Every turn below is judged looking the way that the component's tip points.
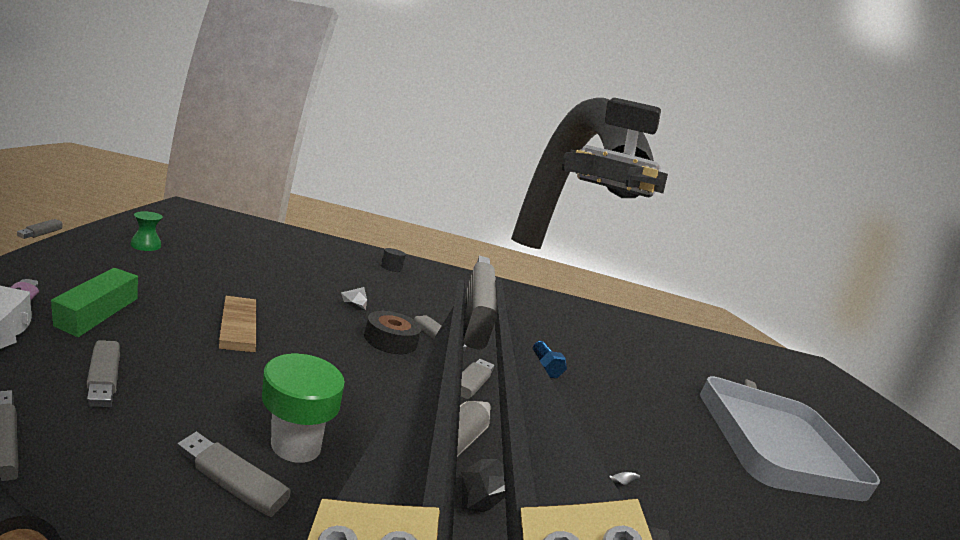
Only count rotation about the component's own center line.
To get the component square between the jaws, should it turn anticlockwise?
yes
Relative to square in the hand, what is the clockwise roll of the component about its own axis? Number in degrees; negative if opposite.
17
